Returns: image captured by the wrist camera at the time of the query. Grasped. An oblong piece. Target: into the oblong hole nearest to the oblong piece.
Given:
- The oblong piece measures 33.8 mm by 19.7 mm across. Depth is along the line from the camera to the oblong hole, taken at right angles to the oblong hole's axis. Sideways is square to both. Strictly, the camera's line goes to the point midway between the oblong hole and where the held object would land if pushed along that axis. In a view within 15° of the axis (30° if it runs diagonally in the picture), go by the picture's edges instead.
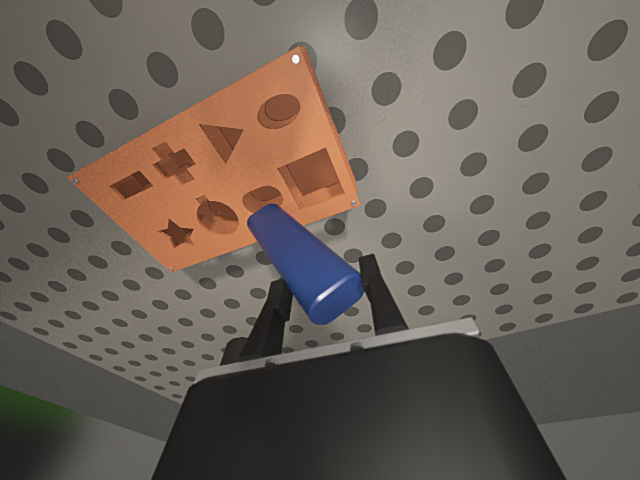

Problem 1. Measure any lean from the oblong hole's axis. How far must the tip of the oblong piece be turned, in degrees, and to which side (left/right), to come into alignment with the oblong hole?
21 degrees, right

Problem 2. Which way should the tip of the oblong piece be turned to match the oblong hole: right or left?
Right

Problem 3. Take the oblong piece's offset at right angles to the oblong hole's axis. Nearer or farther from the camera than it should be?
farther

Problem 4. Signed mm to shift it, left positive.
7 mm

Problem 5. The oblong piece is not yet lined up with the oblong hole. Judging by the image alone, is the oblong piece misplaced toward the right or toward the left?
Toward the right

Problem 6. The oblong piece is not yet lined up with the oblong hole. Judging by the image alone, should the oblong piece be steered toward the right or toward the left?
Toward the left

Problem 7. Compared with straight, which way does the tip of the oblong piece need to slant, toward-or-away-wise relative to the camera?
Toward the camera

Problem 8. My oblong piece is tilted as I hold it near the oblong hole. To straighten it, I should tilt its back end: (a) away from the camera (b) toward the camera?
a
